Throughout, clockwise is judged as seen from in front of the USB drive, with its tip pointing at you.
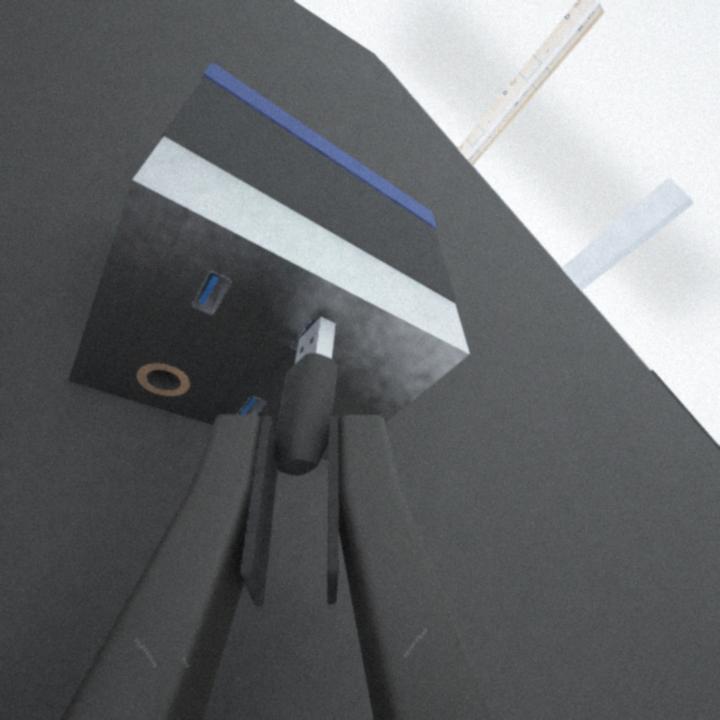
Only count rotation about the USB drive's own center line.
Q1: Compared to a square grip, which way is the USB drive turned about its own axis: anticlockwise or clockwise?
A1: anticlockwise

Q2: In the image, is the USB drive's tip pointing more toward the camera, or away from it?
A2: away

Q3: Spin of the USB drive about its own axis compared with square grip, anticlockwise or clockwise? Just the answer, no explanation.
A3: anticlockwise
